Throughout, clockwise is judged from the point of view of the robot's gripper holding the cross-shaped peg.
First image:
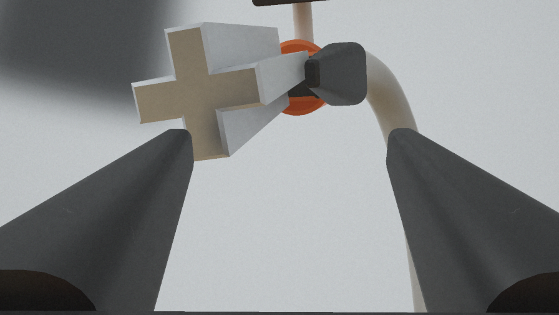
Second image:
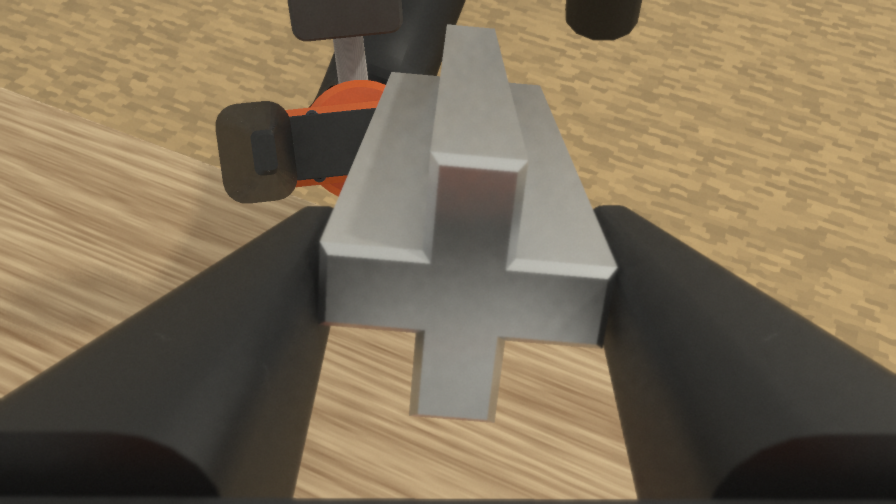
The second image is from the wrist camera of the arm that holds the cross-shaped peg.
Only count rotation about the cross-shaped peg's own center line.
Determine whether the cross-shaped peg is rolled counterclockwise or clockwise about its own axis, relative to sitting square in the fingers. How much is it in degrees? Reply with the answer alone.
clockwise, 5°

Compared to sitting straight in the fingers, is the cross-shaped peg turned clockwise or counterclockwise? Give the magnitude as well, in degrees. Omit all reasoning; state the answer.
clockwise, 5°
